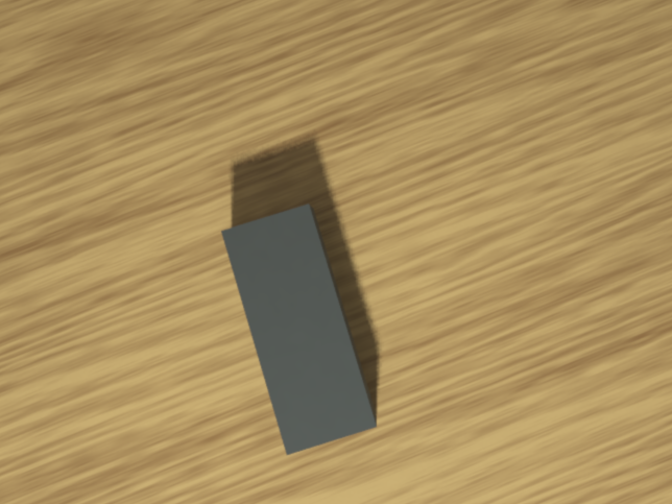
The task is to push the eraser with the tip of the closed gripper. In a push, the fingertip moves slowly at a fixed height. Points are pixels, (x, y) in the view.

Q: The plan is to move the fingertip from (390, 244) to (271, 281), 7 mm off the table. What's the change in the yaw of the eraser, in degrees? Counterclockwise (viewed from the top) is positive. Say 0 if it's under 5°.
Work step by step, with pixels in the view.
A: In the view, it goes mostly left.
The center of mass is at (300, 325).
The push's line passes above the center of mass.
Pushing left, above the center of mass, turns it counterclockwise.
Answer: 38
